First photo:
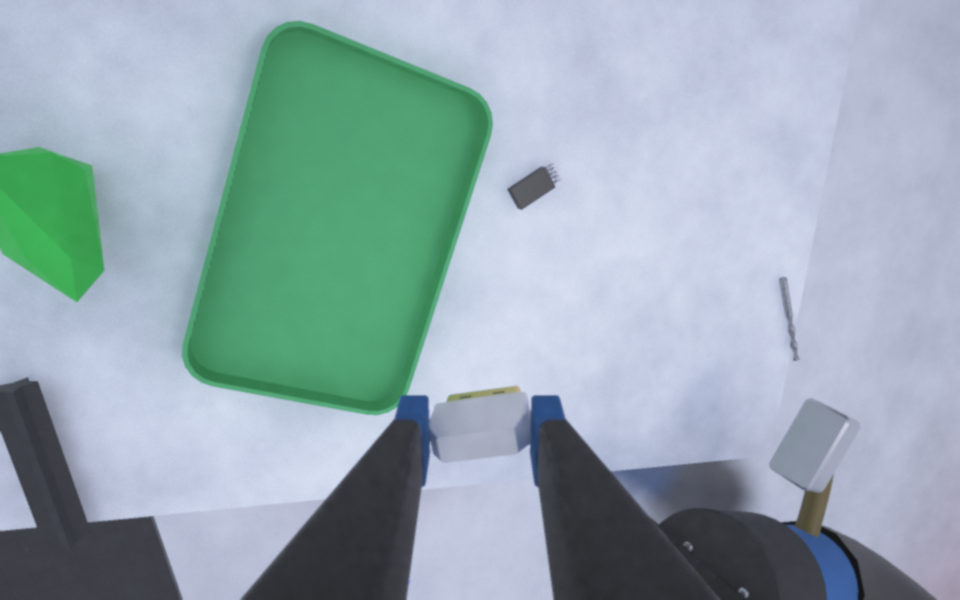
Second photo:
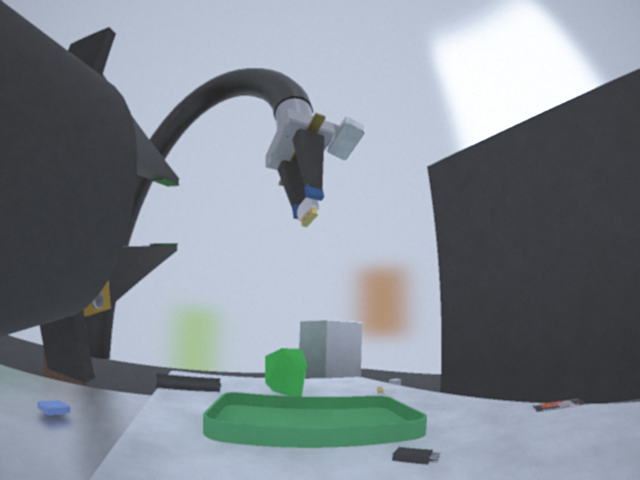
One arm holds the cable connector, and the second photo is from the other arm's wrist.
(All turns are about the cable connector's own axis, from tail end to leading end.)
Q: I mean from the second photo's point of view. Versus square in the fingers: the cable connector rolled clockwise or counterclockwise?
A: Clockwise
